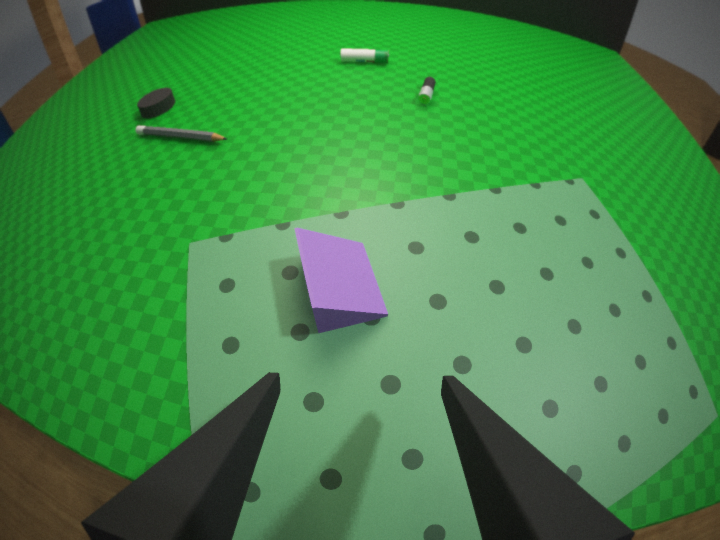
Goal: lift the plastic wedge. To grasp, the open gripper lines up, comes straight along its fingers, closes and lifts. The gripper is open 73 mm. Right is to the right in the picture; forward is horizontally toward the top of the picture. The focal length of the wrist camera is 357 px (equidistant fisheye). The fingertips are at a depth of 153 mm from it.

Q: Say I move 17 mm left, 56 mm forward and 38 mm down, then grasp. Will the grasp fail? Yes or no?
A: Yes

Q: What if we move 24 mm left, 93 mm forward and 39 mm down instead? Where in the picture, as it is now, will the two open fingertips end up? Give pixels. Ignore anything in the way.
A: (270, 263) and (378, 265)

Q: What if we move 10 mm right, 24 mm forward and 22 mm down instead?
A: (311, 351) and (447, 352)

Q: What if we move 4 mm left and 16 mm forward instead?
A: (275, 349) and (431, 352)
